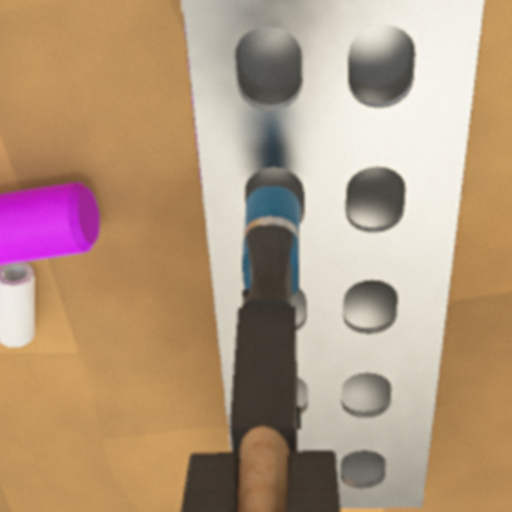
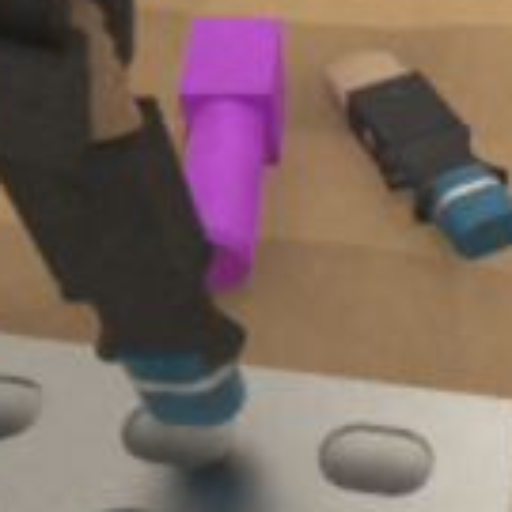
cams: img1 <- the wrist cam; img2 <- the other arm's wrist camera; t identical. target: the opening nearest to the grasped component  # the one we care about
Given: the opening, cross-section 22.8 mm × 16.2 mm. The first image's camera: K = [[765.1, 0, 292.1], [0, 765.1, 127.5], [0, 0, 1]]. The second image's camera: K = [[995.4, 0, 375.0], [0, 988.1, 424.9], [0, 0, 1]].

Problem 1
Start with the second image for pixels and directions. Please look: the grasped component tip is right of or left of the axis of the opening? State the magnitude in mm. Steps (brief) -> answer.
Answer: Leading end at (196, 399), opening at (178, 431)
Gap along the axis ≈ 11.7 mm
Pushed straight in, it lands at (206, 435)
Its miss has a component of 26.1 px right
Scale that way ≈ 5.11 px/mm
Offset = 26.1 / 5.11 = 5.1 mm
Answer: 5.1 mm right

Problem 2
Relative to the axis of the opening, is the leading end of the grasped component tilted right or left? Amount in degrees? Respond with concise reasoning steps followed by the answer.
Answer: Leading end at (196, 399)
50 mm back along its center line: (101, 192)
If it were straight, that would be at (143, 196)
The difference has a component of 39.3 px left
At about 6.84 px/mm, that's 39.3 / 6.84 = 5.7 mm
Its tail end leans asin(5.7 / 50) = 7° that way, so its leading end points right
Answer: 7° right

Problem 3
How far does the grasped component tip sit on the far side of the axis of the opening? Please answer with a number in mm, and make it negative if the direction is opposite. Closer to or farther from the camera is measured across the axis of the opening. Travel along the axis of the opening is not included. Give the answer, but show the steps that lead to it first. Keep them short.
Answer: The second image: leading end at (196, 399), opening at (178, 431)
The first image: leading end at (273, 213), opening at (274, 202)
Let g be the gap along the axis, d the offset away from the second image's camera, and s the offset to the right in the second image
s ≈ 5.1 mm
In the second image it looks 4.8 mm out along the axis: 0.61 g + 0.8 d - 0.02 s = 4.8
In the first image it looks -0.4 mm across the axis (right is positive): -0.85 d - 0.53 s = -0.4
Solving: g = 11.6 mm, d = -2.7 mm
Answer: -2.7

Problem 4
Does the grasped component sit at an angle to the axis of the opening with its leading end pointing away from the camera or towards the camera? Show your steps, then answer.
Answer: Leading end at (196, 399)
50 mm back along its center line: (101, 192)
If it were straight, that would be at (143, 196)
The difference has a component of 15.1 px away from the camera
At about 4.4 px/mm, that's 15.1 / 4.4 = 3.4 mm
Its tail end leans asin(3.4 / 50) = 4° that way, so its leading end points towards the camera
Answer: towards

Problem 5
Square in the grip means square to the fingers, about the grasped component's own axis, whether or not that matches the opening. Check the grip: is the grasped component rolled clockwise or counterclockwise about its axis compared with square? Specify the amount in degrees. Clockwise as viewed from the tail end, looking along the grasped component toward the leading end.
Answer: 0°

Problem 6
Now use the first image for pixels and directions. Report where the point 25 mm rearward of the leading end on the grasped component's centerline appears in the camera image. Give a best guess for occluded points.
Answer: (270, 294)

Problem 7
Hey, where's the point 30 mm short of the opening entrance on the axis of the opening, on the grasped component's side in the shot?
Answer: (272, 282)

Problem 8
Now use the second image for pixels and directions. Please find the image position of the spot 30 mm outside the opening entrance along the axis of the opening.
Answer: (148, 332)

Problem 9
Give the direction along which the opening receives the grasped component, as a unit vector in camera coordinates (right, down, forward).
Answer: [0.01, 0.59, 0.81]

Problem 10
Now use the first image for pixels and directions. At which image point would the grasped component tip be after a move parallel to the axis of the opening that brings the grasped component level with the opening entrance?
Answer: (274, 184)
